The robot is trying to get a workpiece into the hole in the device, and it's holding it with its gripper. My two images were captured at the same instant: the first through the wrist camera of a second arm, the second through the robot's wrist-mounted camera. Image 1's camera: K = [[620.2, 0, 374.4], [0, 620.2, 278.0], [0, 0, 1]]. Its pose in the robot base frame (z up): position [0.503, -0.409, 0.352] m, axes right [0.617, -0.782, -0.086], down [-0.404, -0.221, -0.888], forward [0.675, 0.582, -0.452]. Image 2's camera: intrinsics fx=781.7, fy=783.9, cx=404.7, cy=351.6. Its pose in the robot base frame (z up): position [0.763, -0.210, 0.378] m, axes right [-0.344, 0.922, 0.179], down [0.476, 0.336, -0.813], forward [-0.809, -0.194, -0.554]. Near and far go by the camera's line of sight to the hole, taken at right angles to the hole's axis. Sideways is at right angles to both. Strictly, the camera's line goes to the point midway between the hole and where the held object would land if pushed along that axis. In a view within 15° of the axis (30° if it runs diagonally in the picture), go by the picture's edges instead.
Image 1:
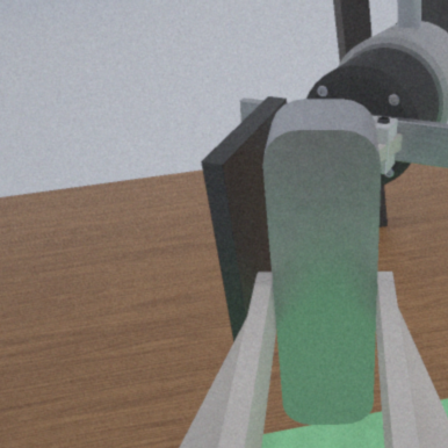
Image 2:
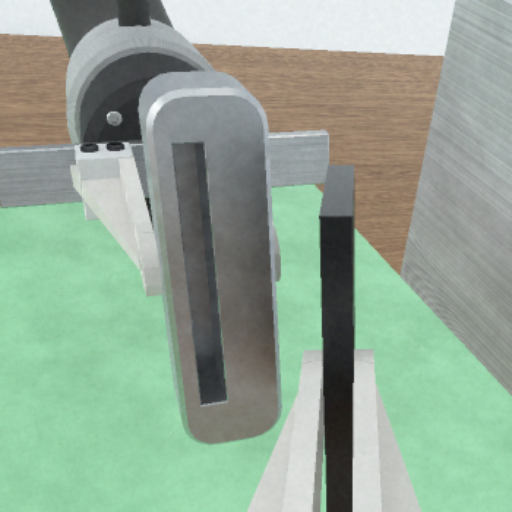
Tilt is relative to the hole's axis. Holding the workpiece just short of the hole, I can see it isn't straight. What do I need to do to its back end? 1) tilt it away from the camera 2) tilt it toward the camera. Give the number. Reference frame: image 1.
1

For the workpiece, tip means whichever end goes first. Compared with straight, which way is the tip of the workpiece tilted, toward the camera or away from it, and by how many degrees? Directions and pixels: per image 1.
Away from the camera, 8°
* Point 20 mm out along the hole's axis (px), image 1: (343, 218)
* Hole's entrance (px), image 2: (202, 285)
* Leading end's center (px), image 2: (342, 297)
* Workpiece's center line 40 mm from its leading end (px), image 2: (339, 367)
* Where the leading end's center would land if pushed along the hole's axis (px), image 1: (226, 271)
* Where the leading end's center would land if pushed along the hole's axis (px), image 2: (338, 292)
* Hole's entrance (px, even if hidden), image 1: (343, 252)

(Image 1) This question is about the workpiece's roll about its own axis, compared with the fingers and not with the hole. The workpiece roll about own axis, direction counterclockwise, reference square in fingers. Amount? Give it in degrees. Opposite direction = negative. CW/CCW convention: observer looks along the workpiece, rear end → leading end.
0

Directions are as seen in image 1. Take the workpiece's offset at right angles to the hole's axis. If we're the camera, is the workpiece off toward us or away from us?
away from us

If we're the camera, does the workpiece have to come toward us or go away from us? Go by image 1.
toward us
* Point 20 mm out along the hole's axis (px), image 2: (215, 321)

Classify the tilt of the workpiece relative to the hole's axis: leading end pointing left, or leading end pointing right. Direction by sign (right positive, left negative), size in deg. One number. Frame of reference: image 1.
-17
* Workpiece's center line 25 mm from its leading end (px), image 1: (262, 219)
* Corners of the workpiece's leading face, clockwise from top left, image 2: (328, 164), (354, 165), (355, 413), (332, 413)
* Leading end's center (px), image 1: (228, 264)

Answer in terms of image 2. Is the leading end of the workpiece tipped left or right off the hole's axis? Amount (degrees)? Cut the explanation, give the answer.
Right, 15°

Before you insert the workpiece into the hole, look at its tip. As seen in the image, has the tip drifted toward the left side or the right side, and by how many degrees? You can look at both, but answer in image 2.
The right side, 15 degrees

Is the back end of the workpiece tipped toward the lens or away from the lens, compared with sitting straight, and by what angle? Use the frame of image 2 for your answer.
Toward the lens, 11°

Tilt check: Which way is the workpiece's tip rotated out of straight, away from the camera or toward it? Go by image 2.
The tip is rotated 11° away from the camera.
